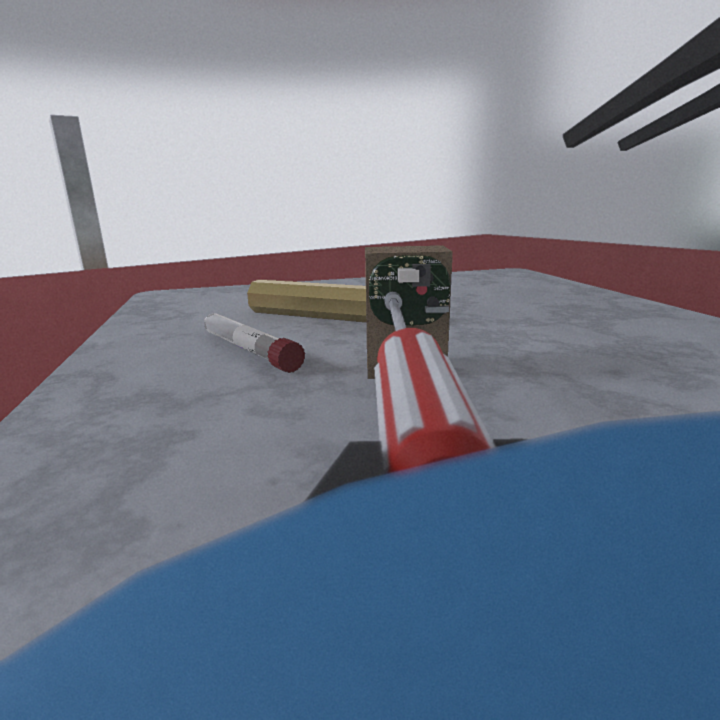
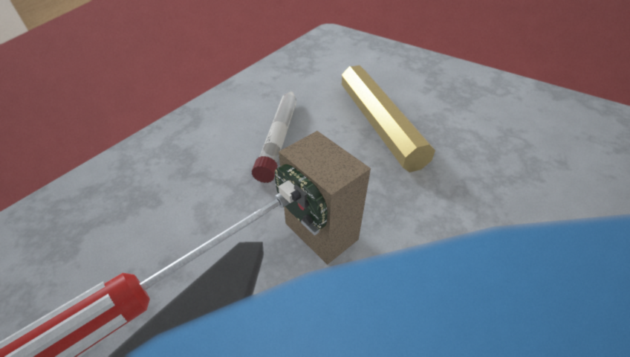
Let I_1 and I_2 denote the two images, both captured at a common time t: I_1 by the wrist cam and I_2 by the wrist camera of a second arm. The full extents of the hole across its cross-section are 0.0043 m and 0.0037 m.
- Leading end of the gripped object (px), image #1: (393, 302)
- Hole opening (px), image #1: (393, 302)
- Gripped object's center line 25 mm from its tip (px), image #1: (397, 317)
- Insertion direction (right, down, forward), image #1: [0.00, -0.33, 0.94]
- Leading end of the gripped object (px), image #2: (278, 201)
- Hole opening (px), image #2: (278, 201)
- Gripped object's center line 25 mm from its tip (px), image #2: (235, 228)
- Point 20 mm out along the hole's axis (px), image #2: (245, 222)
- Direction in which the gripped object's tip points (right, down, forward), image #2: [0.75, -0.47, 0.46]
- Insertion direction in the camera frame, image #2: [0.75, -0.48, 0.47]
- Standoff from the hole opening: 0.2 mm
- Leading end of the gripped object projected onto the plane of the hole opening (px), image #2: (278, 201)
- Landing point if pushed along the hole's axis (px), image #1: (393, 302)

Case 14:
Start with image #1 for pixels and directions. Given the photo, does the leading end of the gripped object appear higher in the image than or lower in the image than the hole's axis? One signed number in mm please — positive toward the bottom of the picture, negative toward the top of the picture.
0.0

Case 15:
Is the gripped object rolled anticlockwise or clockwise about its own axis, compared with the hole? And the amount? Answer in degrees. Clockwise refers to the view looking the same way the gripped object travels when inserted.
Unclear from this view: somewhere between 12° clockwise and 16° anticlockwise. A closer look or another angle would help.
